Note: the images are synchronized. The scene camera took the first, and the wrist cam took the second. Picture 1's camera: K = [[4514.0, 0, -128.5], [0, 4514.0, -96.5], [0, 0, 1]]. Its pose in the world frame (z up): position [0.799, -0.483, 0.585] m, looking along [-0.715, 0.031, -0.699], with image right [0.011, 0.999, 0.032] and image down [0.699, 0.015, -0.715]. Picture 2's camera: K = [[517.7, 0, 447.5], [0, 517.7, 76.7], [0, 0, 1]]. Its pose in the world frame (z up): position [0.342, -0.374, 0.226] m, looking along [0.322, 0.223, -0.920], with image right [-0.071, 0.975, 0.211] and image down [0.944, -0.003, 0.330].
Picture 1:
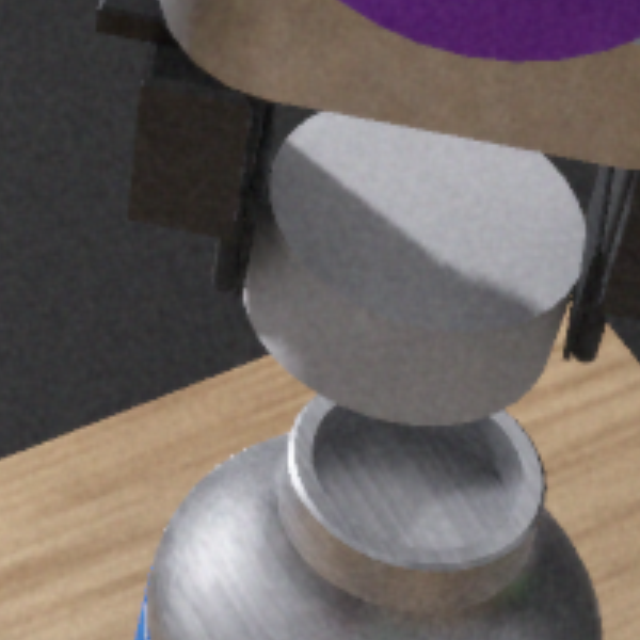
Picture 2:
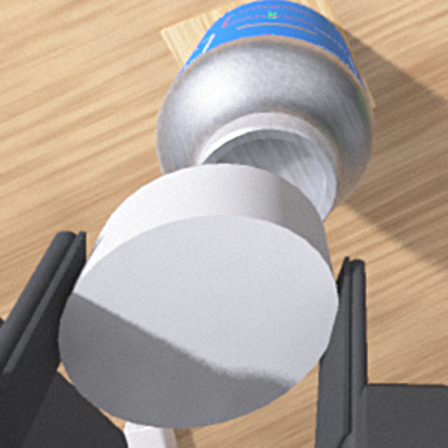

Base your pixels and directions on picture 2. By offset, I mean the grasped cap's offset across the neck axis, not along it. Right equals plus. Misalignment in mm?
-8.2 mm
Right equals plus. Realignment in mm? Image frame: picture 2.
8.2 mm
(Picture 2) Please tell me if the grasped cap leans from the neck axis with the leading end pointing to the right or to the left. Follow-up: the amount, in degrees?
left, 3 deg
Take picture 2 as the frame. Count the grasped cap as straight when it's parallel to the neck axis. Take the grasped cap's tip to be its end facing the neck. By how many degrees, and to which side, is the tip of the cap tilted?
3° to the left
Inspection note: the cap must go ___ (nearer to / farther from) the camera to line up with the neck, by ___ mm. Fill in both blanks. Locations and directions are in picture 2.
Farther from, 0.7 mm
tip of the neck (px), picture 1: (418, 465)
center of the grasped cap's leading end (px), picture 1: (396, 306)
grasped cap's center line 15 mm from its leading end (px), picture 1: (422, 228)
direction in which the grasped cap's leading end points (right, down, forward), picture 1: [-0.15, 0.73, 0.66]
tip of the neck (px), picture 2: (267, 191)
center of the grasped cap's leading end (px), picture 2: (218, 259)
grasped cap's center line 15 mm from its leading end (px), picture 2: (211, 313)
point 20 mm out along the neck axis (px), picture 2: (263, 237)
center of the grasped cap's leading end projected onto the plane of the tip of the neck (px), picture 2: (233, 186)
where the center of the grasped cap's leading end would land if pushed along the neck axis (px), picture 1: (358, 450)
